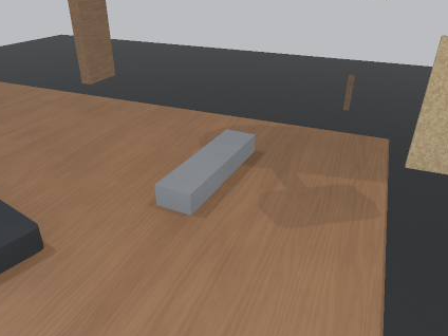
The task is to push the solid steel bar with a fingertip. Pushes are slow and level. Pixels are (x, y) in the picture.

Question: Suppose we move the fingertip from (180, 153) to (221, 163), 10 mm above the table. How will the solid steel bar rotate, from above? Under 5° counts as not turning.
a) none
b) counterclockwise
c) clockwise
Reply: c
